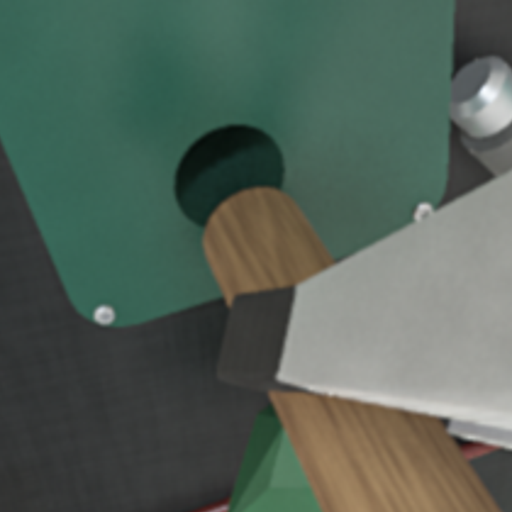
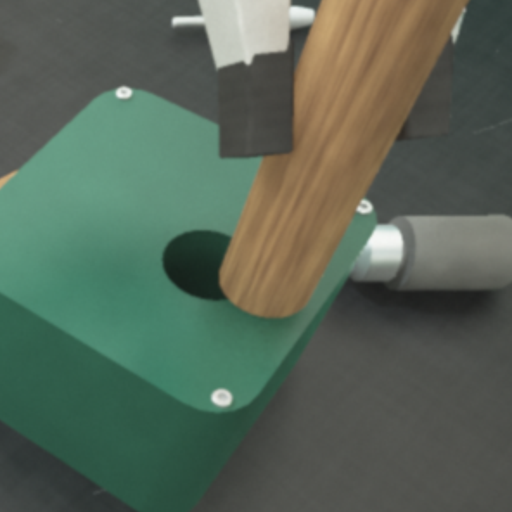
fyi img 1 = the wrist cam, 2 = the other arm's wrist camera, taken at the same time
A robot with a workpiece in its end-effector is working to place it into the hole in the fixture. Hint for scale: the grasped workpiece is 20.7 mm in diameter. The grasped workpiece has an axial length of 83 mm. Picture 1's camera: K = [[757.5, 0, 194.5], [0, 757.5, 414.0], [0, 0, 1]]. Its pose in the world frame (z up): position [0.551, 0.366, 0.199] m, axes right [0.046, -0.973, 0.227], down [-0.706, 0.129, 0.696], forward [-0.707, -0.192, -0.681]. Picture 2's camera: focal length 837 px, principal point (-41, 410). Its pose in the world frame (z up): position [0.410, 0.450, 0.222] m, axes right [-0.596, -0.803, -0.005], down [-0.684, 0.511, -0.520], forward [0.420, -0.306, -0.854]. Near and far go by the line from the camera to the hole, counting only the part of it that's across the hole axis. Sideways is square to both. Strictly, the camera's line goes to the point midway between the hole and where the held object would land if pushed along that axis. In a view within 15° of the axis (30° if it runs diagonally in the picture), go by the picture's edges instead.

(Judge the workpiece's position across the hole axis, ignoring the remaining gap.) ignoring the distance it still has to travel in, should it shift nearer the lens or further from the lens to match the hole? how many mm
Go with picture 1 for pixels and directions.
nearer the lens, 13.2 mm
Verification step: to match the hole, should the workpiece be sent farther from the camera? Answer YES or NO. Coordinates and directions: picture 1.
NO
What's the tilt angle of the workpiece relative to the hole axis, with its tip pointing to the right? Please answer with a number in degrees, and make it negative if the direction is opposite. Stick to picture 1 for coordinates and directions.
-1
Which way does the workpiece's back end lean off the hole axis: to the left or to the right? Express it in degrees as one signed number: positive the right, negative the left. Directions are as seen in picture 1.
1
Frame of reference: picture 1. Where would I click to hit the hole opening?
(229, 180)
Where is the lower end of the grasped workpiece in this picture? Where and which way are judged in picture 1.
(253, 235)
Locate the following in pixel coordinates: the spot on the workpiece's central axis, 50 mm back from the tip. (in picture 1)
(346, 403)
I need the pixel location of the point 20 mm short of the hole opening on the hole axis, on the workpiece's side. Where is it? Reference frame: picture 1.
(259, 236)
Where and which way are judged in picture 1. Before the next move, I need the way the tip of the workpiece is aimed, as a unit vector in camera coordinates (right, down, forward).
[-0.24, -0.68, 0.69]
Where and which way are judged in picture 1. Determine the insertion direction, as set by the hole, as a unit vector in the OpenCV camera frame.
[-0.23, -0.70, 0.68]
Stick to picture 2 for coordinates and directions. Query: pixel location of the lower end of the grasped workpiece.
(265, 282)
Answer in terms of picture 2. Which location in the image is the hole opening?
(208, 264)
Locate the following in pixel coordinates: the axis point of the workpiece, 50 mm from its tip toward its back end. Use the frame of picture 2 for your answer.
(349, 96)
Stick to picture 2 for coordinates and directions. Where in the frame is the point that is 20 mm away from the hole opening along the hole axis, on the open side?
(232, 201)
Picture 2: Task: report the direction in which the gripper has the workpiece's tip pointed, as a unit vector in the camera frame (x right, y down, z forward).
[0.01, 0.54, 0.84]
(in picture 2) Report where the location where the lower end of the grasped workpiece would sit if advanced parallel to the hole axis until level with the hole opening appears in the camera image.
(263, 284)
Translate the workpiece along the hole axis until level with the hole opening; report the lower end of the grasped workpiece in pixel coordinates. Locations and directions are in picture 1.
(252, 233)
